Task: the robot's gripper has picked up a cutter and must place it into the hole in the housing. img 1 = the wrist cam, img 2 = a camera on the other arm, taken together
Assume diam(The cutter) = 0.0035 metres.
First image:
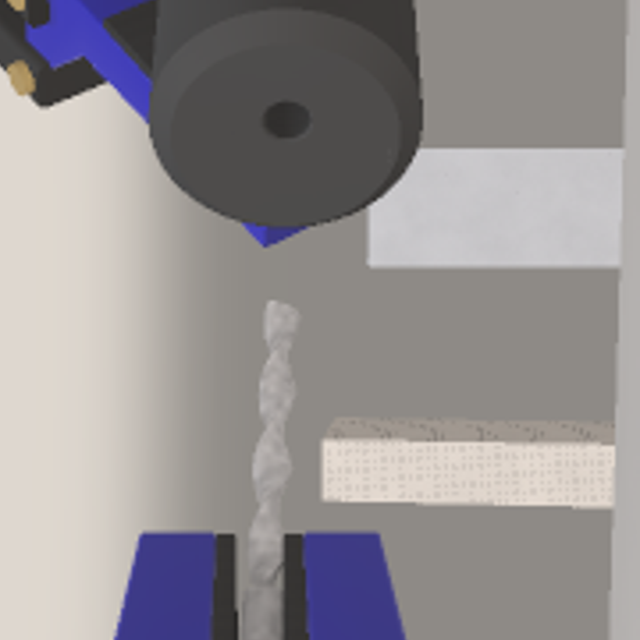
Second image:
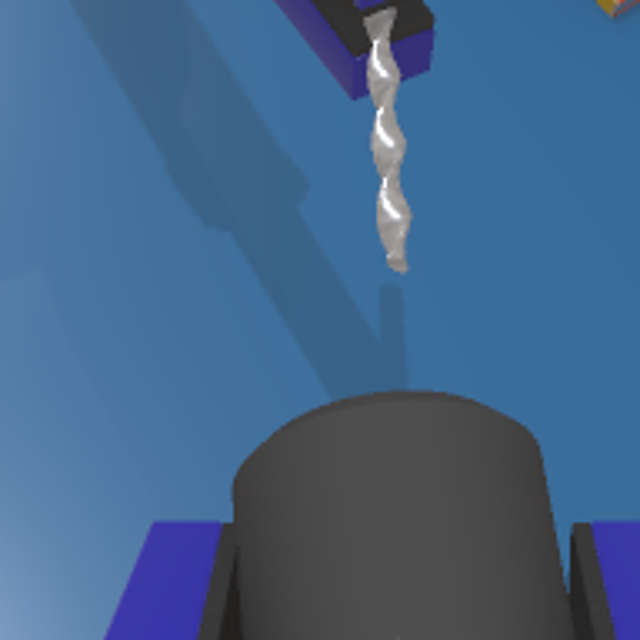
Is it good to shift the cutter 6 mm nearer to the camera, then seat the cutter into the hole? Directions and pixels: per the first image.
No. Tilt the cutter's rear end 2 deg to the right and 3 deg nearer to the camera, pivoting on its leading end. Then make that move, and guide it straight in.
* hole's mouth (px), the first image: [287, 122]
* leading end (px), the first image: [283, 309]
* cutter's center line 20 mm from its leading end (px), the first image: [272, 476]
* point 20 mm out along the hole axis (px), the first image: [286, 255]
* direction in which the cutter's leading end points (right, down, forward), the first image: [0.06, -0.78, 0.63]
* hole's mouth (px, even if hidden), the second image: [360, 459]
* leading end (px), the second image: [397, 264]
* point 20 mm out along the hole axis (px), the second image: [338, 278]
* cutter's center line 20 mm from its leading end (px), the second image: [385, 101]
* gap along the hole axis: 21 mm
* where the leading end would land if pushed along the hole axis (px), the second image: [424, 454]
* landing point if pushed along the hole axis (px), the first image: [284, 167]
